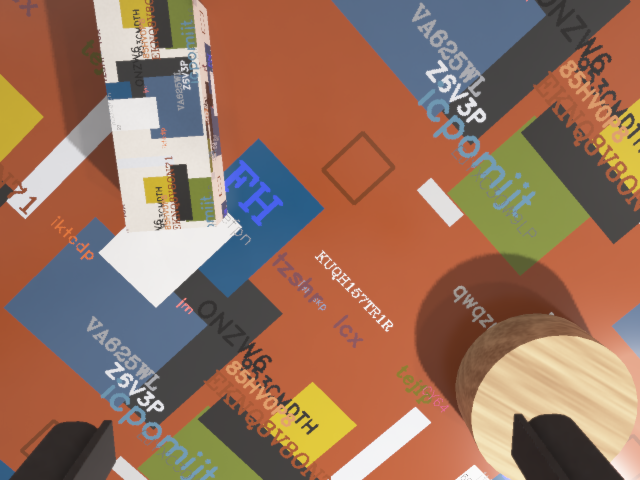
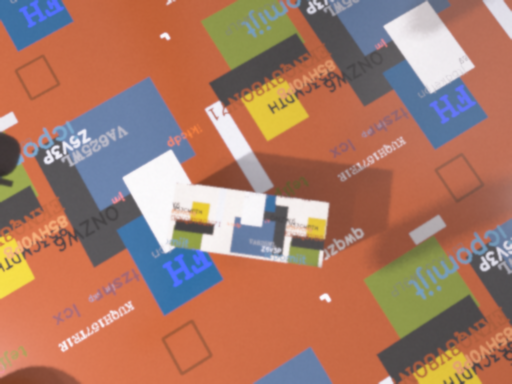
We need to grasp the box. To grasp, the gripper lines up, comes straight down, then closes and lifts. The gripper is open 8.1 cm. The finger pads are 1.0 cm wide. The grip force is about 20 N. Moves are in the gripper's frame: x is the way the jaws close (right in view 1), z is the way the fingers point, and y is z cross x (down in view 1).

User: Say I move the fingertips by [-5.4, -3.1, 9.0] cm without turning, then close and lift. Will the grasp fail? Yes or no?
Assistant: No

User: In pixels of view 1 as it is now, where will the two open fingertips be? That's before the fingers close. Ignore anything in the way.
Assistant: [39, 217] and [271, 215]
